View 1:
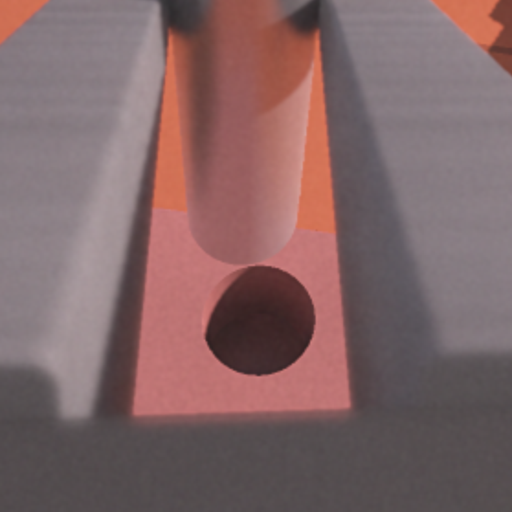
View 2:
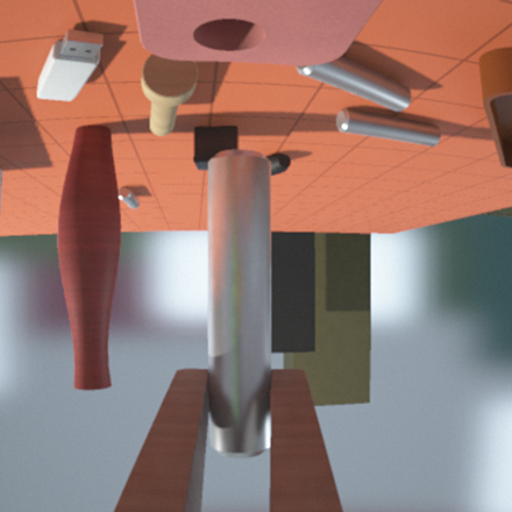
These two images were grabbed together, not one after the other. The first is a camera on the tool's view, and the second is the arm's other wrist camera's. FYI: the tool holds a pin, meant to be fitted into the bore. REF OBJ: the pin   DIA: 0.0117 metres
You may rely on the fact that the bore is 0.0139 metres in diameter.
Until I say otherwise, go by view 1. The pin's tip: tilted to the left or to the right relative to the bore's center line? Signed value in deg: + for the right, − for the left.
0
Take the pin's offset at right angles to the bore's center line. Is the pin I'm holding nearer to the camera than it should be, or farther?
It's farther than it should be.
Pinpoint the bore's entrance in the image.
(259, 319)
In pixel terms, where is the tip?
(242, 218)
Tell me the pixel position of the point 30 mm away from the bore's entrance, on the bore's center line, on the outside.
(262, 228)
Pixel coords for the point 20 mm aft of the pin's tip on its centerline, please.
(243, 137)
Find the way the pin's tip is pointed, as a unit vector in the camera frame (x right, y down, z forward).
[-0.10, 0.52, 0.85]
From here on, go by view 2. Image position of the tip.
(239, 155)
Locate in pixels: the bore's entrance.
(229, 35)
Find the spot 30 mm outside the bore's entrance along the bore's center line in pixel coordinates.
(226, 185)
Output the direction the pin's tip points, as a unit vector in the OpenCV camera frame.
[0.00, -1.00, -0.06]
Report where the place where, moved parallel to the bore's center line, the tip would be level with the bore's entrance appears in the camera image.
(241, 43)
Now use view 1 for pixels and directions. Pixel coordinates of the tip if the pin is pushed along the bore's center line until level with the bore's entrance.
(242, 290)
